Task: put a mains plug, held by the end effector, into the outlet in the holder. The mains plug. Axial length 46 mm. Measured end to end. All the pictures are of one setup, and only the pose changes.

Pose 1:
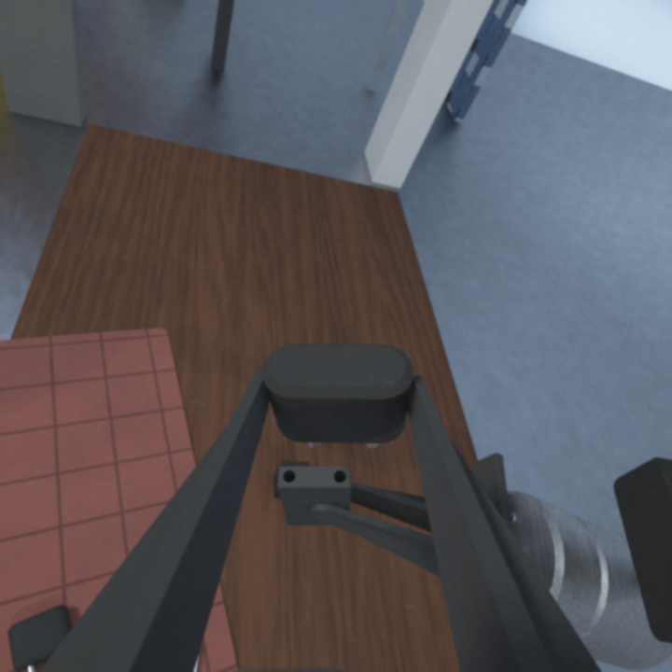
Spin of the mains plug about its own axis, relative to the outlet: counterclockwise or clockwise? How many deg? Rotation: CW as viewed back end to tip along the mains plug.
Clockwise, 1.9°

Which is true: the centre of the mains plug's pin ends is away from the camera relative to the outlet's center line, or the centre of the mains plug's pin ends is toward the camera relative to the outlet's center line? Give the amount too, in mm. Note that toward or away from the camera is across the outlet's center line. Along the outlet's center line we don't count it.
Away, 0.2 mm

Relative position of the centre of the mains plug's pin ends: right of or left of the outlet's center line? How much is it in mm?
Right, 10.4 mm

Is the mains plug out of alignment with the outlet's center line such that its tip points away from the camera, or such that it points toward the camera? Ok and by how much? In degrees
Toward, 0.8°
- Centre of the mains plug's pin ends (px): [342, 442]
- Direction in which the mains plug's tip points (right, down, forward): [0.04, 0.60, 0.80]

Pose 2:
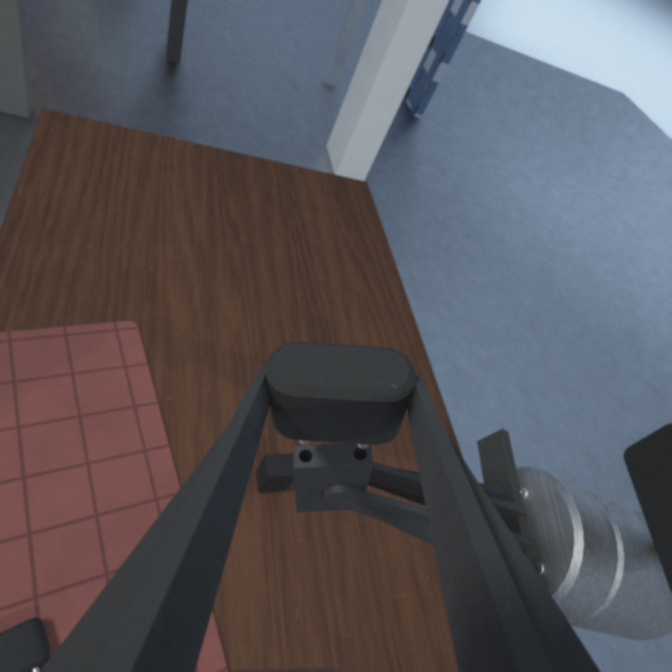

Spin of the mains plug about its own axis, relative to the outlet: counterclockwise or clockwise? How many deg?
Clockwise, 6.3°

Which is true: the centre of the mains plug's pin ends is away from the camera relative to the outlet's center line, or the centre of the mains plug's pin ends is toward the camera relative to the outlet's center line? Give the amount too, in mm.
Away, 0.1 mm

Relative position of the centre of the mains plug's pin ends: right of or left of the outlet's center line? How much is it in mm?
Left, 0.1 mm

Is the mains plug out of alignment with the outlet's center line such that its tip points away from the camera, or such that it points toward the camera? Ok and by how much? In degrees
0.0°
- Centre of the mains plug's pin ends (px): [334, 441]
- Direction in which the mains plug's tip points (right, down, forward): [-0.04, 0.59, 0.81]

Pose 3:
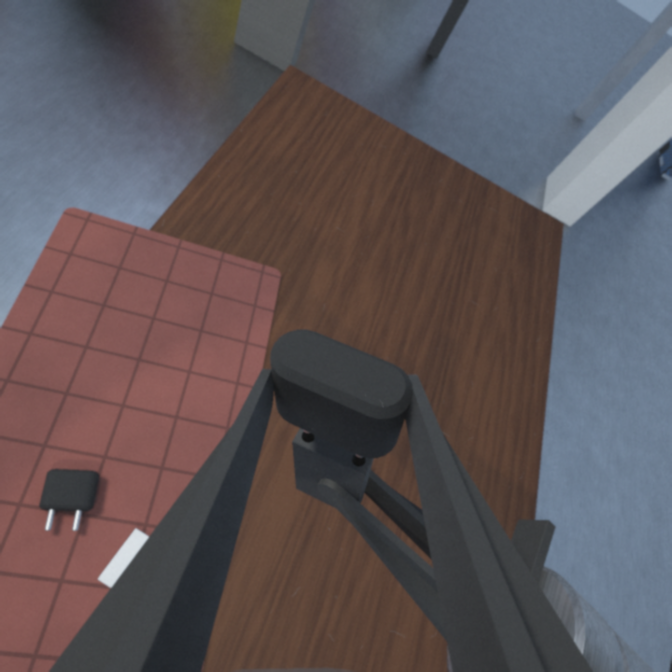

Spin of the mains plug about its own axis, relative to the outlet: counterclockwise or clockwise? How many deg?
0.0°

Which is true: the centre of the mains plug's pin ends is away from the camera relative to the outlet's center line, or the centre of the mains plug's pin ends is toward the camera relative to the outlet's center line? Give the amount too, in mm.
Away, 0.1 mm

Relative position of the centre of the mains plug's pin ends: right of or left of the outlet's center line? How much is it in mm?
Right, 0.1 mm

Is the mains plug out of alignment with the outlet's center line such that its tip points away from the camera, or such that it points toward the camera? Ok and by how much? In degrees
0.0°
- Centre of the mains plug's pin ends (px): [334, 439]
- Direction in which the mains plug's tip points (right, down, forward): [-0.04, 0.58, 0.82]

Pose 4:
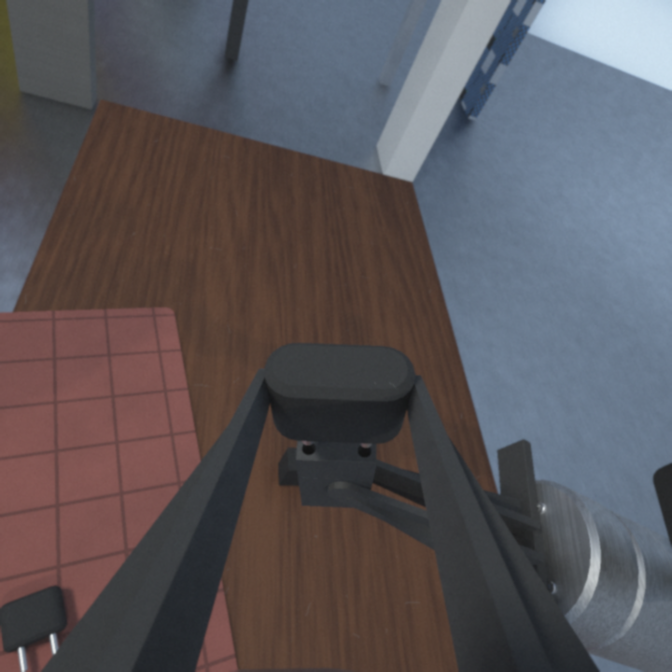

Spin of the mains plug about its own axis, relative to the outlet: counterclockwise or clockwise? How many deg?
0.0°

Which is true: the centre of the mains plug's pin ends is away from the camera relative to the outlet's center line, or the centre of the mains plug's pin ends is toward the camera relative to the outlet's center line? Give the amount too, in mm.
0.0 mm

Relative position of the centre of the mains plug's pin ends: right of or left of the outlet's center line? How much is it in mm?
0.0 mm

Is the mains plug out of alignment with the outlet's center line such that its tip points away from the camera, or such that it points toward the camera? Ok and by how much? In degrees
0.0°
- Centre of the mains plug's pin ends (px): [337, 440]
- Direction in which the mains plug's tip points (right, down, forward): [-0.01, 0.59, 0.81]

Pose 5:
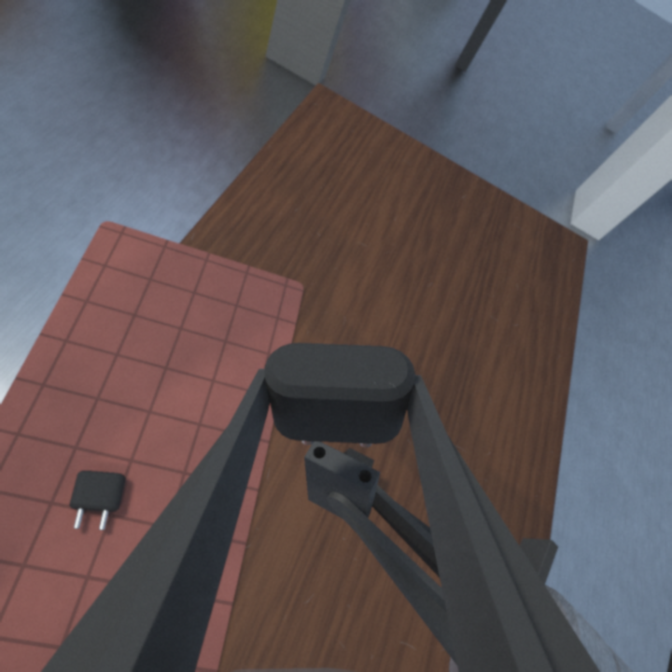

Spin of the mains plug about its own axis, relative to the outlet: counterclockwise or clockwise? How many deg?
Counterclockwise, 26.0°

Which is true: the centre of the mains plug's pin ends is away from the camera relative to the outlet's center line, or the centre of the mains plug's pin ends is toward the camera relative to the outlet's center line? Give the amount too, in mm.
Toward, 0.9 mm

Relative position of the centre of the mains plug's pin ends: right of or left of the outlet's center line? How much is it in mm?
Left, 2.1 mm

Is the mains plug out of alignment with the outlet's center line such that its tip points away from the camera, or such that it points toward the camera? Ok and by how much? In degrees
0.0°
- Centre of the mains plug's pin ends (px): [337, 440]
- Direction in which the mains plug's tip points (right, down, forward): [-0.01, 0.59, 0.81]

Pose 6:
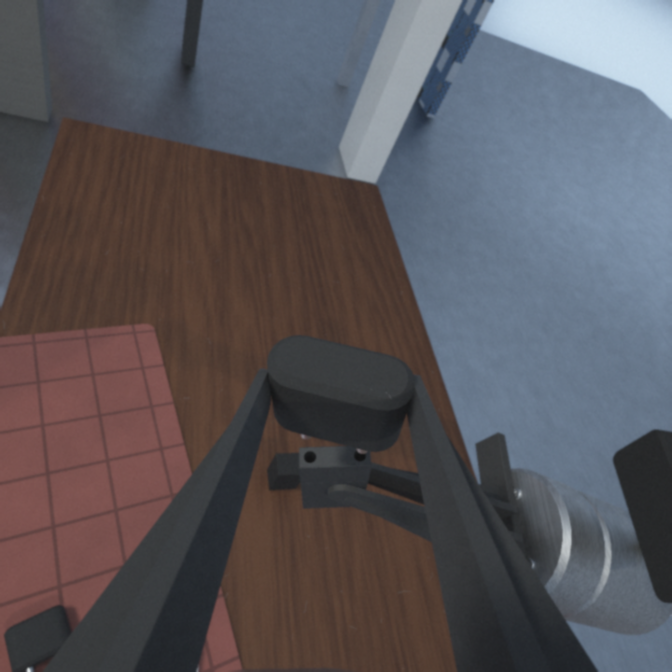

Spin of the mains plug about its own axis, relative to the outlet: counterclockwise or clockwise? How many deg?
Clockwise, 16.8°

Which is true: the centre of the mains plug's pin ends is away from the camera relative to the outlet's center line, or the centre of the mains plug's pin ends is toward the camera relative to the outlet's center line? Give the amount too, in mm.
Toward, 5.8 mm

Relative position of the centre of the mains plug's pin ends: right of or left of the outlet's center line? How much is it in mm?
Left, 0.5 mm

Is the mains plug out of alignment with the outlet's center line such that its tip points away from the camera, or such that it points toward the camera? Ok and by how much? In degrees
0.0°
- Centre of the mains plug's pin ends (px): [334, 440]
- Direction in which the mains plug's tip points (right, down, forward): [-0.04, 0.59, 0.81]
